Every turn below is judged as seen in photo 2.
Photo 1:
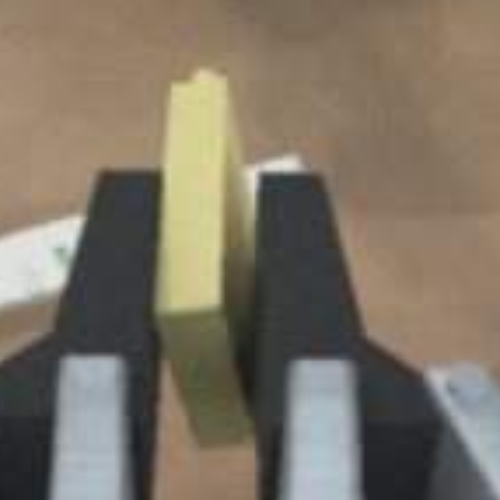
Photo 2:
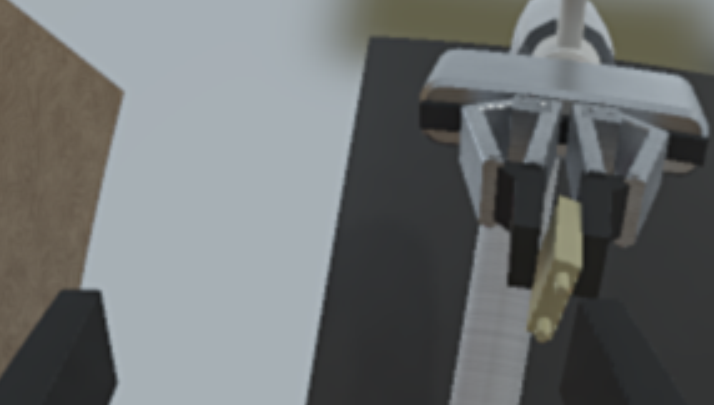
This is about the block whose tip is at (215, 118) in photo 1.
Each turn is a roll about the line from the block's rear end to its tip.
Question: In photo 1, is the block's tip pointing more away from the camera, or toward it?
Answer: away

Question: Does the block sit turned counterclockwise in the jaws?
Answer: no
